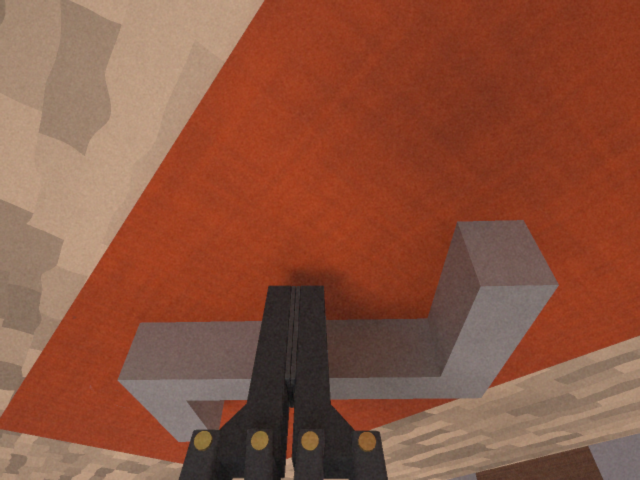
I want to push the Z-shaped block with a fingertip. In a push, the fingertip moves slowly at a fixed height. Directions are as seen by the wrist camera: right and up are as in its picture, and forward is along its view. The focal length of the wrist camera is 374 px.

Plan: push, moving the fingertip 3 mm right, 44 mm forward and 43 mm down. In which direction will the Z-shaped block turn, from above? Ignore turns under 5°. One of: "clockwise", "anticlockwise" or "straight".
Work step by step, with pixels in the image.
The push goes from (297, 303) to (309, 373).
In the image, it goes mostly down.
The center of mass is at (306, 359).
The push's line passes through the center of mass.
Pushing down, through the center of mass, slides it with almost no turn.
Answer: straight
